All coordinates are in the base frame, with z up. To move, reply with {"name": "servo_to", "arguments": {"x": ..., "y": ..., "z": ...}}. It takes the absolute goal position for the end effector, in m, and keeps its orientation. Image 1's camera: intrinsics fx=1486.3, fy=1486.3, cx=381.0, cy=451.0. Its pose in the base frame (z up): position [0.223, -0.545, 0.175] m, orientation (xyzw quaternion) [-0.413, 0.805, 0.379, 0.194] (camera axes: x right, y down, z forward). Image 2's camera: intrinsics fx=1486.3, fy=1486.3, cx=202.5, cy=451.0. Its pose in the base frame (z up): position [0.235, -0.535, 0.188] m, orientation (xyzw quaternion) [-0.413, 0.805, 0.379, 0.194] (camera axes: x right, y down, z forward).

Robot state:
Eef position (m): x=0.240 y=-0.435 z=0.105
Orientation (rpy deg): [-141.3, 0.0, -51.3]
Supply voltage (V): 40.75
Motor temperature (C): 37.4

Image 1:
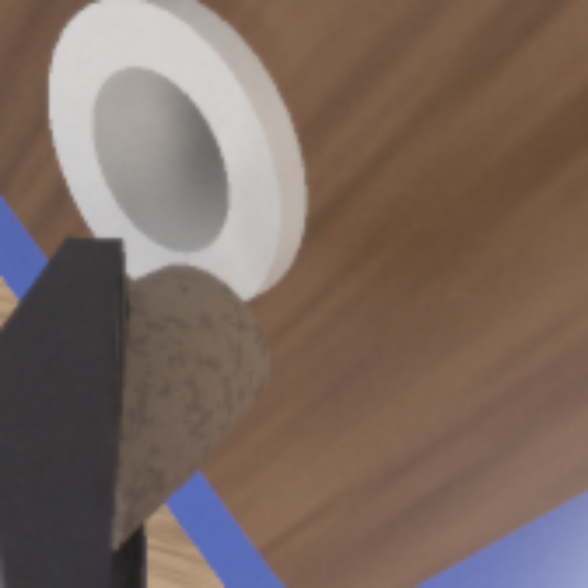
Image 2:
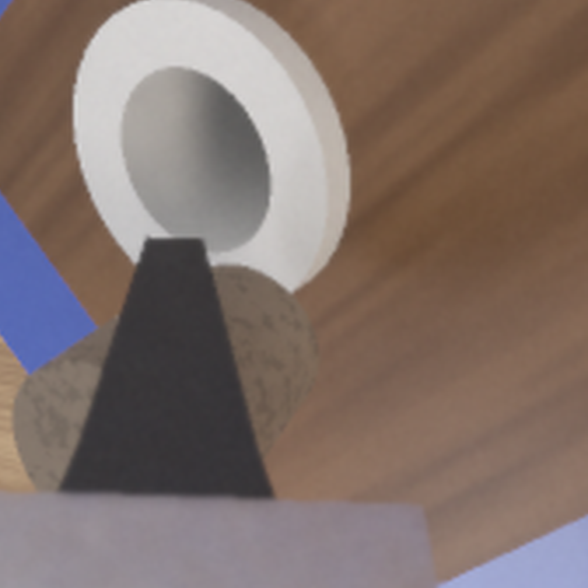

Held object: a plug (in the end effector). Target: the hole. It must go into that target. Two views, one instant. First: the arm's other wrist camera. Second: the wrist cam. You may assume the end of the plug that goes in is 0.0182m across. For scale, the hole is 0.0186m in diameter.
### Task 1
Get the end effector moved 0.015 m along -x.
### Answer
{"name": "servo_to", "arguments": {"x": 0.225, "y": -0.435, "z": 0.105}}
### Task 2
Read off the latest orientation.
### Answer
[-141.3, 0.0, -51.3]
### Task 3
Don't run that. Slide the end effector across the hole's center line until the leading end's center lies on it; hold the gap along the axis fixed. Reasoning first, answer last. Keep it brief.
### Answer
Now at x=0.240 y=-0.435 z=0.105
Move by x=0.017 y=0.001 z=0.000
x: 0.240 + 0.017 = 0.257
y: -0.435 + 0.001 = -0.434
z: 0.105 + 0.000 = 0.105
Answer: {"name": "servo_to", "arguments": {"x": 0.257, "y": -0.434, "z": 0.105}}
